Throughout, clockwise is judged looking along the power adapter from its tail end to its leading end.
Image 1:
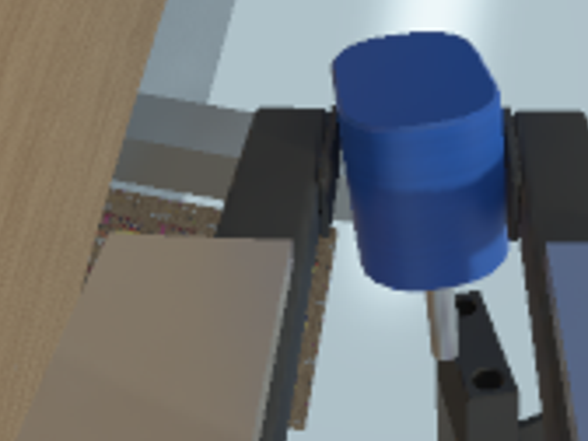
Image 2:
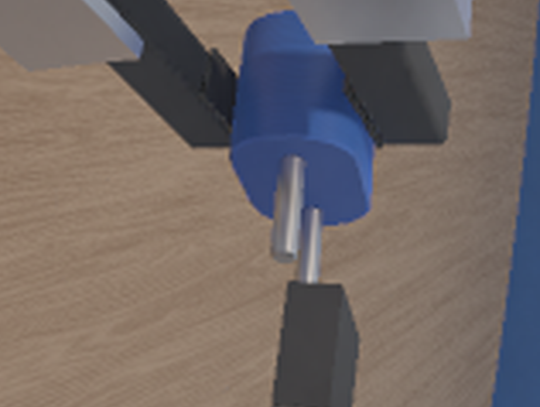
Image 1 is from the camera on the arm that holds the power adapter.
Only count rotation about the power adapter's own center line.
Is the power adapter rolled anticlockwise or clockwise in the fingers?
anticlockwise
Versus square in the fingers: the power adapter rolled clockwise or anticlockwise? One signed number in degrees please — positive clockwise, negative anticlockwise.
-9
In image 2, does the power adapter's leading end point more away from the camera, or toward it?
toward
